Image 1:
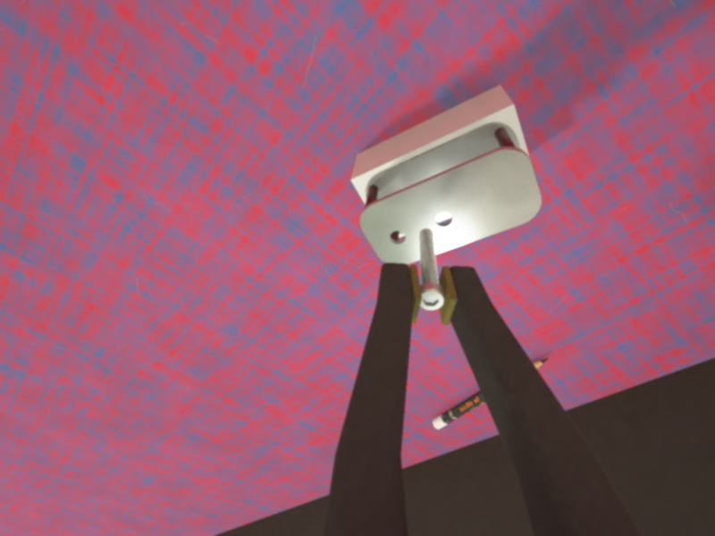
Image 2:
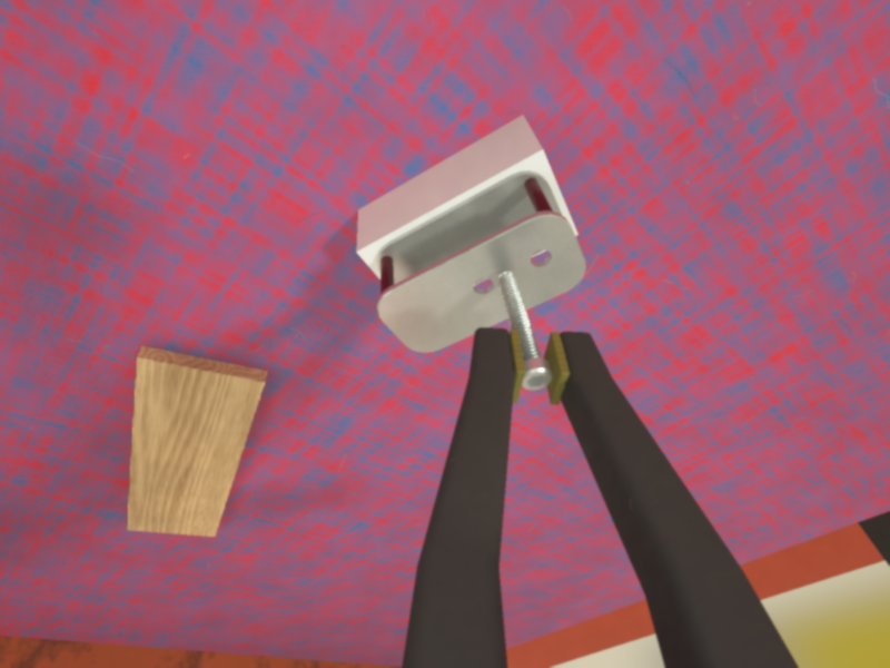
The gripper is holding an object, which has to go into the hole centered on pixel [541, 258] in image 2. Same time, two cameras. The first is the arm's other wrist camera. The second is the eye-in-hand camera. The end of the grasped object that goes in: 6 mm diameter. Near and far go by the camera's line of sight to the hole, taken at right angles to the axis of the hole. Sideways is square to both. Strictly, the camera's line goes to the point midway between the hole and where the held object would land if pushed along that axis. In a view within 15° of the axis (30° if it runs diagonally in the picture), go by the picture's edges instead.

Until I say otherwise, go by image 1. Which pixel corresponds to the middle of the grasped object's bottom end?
[426, 233]

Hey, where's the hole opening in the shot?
[397, 237]

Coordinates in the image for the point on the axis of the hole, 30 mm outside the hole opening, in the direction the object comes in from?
[395, 283]

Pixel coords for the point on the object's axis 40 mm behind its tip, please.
[430, 296]

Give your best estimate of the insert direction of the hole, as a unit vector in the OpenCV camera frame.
[0.10, -0.62, 0.77]

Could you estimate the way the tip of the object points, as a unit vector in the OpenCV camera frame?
[0.10, -0.59, 0.80]

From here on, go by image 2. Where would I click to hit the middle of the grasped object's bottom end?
[506, 278]

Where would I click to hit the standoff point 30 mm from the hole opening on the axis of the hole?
[567, 321]

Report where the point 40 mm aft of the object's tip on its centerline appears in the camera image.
[534, 375]

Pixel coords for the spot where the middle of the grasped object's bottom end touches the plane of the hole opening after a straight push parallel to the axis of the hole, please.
[504, 272]

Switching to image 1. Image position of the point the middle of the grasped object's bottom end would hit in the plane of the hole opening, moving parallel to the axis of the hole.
[425, 229]

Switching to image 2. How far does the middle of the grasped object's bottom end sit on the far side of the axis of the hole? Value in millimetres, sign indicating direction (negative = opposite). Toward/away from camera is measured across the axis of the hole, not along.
0.0

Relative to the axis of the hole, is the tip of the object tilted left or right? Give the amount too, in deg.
Right, 1 degree

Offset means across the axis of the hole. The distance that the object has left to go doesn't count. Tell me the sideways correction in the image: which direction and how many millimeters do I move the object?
Right, 12.5 mm

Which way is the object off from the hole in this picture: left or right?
left

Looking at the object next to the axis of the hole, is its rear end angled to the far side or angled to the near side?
Far side

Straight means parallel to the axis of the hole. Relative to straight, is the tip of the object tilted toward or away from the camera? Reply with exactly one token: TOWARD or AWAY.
TOWARD

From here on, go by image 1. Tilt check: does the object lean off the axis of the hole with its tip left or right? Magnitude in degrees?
0 degrees
